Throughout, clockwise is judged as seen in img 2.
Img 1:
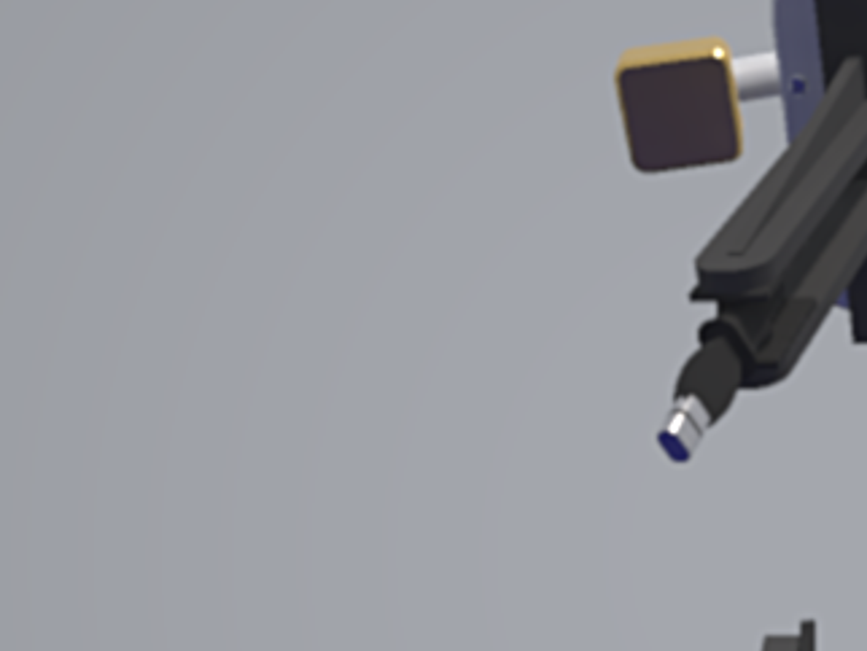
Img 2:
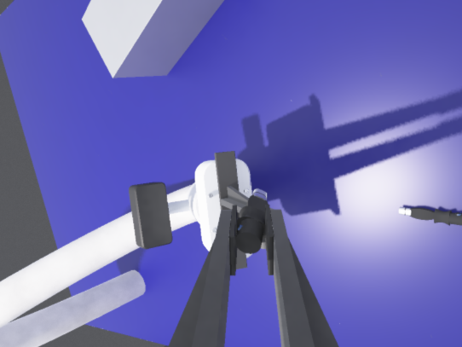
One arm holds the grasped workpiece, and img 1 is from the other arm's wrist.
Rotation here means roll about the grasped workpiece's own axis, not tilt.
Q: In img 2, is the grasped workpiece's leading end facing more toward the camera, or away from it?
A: Away
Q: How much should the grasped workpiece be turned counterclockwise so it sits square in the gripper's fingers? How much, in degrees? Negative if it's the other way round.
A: 23
